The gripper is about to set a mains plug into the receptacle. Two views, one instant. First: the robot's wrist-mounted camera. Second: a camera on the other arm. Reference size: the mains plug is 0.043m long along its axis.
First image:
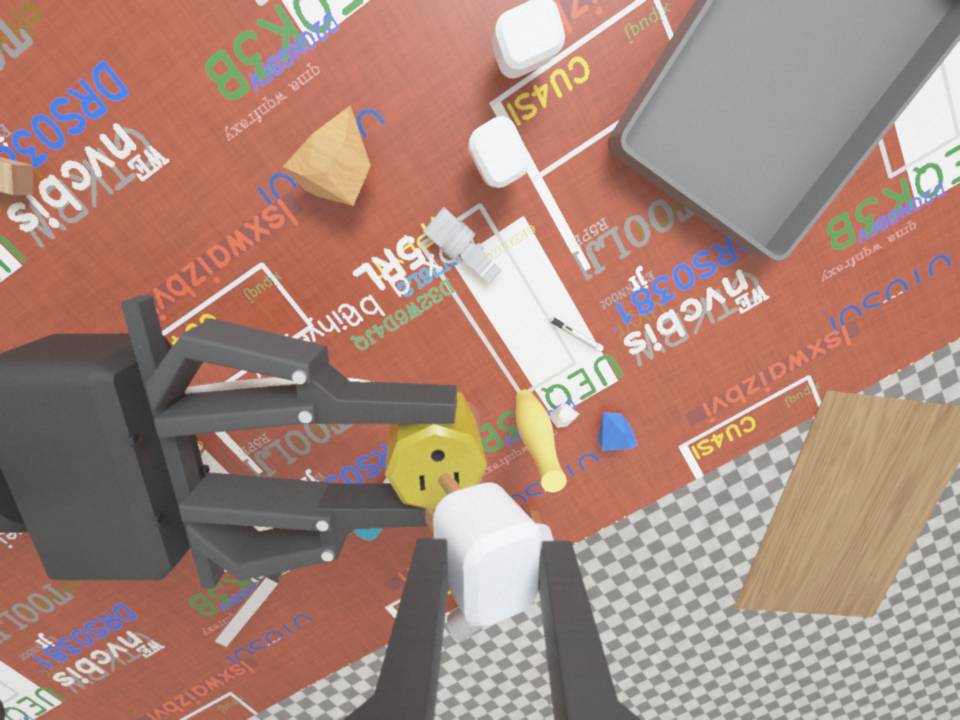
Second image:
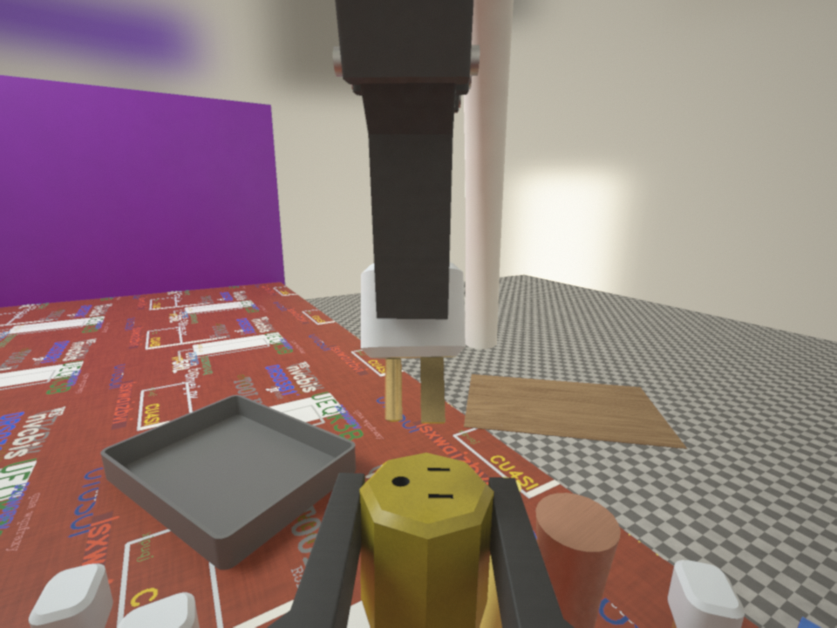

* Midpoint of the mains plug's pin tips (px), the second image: [414, 420]
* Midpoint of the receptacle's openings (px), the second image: [421, 481]
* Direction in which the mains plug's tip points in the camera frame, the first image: [-0.44, -0.28, 0.85]
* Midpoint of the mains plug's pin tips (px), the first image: [444, 494]

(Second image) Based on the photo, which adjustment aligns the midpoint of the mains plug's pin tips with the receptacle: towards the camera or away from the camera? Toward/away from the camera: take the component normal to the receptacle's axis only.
Towards

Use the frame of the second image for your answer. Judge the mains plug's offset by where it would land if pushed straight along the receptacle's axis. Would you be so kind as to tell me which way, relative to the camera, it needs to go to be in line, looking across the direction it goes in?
Toward the camera

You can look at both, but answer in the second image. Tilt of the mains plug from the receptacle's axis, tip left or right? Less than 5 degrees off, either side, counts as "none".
none
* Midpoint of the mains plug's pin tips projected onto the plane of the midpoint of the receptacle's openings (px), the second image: [413, 479]
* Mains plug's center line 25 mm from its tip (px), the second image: [413, 330]
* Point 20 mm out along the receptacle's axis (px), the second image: [422, 415]
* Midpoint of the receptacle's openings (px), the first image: [438, 469]
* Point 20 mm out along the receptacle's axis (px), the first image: [441, 504]
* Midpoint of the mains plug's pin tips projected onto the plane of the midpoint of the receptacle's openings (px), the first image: [441, 464]

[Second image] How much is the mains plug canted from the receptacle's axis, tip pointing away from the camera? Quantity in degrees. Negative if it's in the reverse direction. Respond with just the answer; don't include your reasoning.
-19

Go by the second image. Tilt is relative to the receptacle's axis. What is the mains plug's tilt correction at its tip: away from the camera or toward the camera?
The tip needs 19° away from the camera.

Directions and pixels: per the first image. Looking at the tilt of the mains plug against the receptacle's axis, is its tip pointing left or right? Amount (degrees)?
Left, 19 degrees
